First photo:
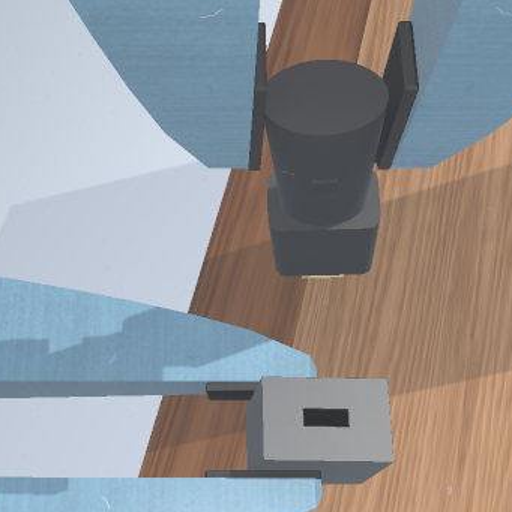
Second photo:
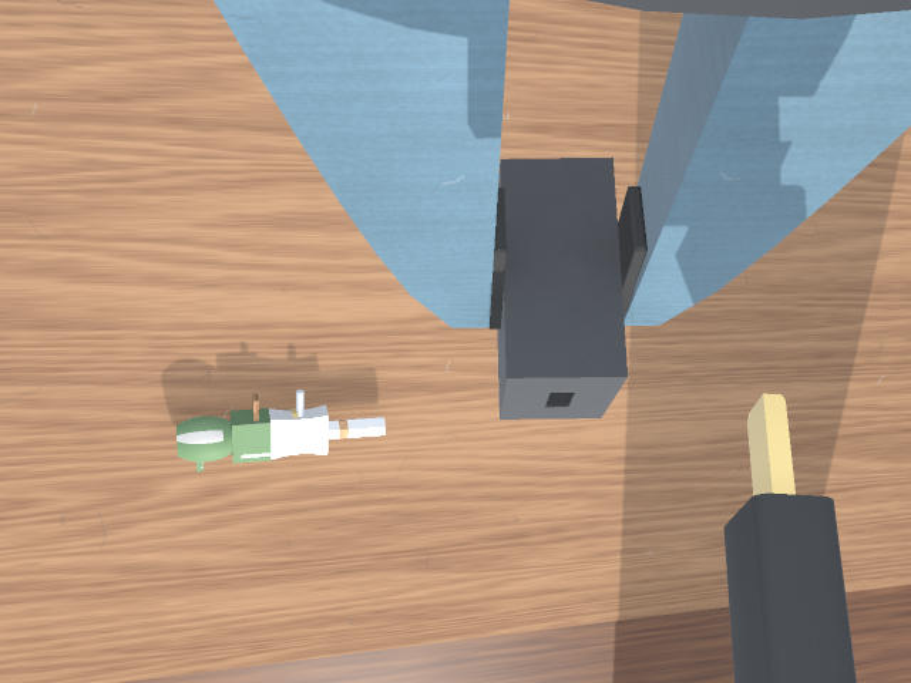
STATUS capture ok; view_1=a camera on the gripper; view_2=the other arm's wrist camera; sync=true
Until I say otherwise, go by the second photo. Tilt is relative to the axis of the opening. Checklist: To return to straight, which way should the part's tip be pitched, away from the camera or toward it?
The tip should be pitched 10° toward the camera.
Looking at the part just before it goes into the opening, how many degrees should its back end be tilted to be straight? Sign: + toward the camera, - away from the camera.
-10°
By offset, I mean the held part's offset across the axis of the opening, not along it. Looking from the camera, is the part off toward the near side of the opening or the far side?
Far side
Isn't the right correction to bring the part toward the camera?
Yes
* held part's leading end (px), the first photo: [322, 271]
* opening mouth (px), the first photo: [326, 417]
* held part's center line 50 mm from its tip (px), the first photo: [323, 203]
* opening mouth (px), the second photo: [559, 400]
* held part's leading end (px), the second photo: [765, 404]
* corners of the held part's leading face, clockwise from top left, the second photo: [763, 393], [781, 394], [766, 414], [749, 413]
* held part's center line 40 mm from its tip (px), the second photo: [788, 650]
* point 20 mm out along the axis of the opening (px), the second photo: [564, 520]
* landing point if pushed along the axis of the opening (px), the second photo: [764, 398]
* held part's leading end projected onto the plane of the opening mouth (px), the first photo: [321, 272]
